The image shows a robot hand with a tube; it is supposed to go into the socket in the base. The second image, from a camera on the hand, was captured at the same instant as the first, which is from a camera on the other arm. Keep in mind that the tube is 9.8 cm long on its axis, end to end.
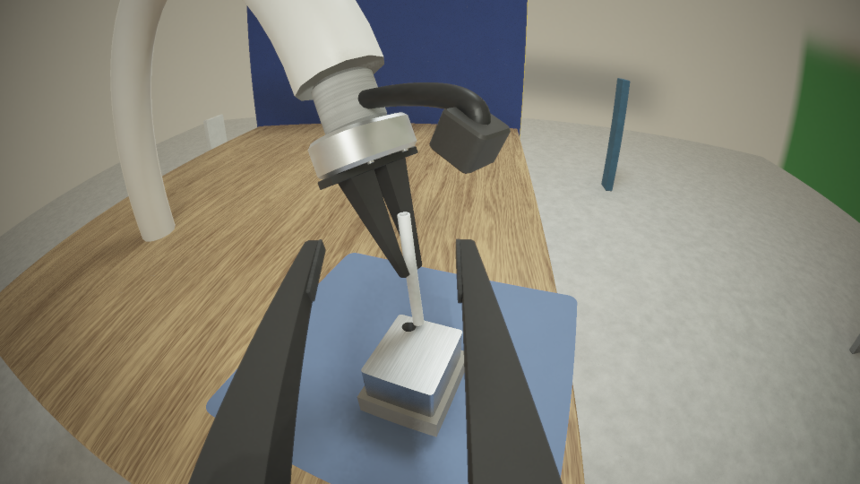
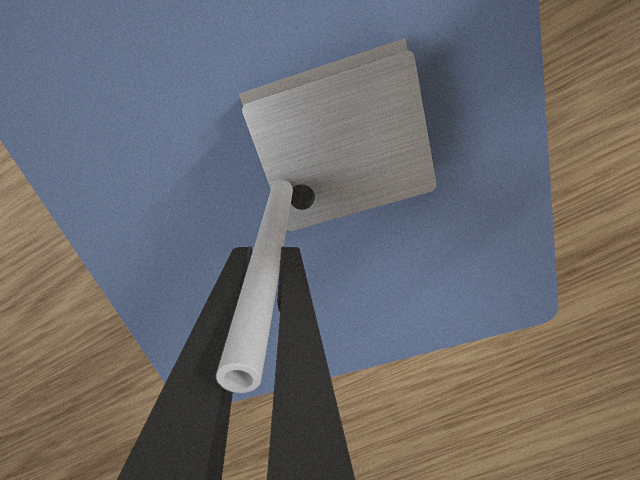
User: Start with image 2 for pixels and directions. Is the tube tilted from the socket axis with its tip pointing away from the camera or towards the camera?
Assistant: Towards

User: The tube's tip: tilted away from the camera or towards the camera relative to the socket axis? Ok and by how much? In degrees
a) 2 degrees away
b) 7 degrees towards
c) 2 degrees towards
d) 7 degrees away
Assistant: b

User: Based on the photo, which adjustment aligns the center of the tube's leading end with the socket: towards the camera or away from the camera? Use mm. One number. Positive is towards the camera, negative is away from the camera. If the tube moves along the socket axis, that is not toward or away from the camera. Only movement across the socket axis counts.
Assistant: -2

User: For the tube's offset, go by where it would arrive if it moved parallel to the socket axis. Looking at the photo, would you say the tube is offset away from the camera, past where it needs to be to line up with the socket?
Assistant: No

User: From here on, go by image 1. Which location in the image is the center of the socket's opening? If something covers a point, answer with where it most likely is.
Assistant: x=408, y=326

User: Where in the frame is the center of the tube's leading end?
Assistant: x=418, y=322

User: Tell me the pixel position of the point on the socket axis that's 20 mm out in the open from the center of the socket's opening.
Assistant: x=407, y=309

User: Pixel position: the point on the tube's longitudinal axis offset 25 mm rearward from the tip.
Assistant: x=415, y=298

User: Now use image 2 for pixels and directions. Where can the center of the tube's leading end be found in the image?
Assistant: x=282, y=189

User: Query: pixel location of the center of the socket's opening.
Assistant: x=301, y=197

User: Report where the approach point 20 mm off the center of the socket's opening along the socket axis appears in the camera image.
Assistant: x=299, y=212

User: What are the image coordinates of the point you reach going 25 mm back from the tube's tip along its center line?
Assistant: x=276, y=216

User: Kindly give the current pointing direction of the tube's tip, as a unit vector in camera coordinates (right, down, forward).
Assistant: [0.00, -0.52, 0.85]

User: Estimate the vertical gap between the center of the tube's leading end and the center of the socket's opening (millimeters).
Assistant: 1

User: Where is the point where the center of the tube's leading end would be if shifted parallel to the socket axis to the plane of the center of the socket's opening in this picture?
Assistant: x=282, y=189

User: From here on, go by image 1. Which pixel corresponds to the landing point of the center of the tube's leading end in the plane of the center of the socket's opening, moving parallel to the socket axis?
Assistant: x=418, y=323

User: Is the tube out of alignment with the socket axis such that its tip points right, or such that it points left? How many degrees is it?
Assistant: 5 degrees right
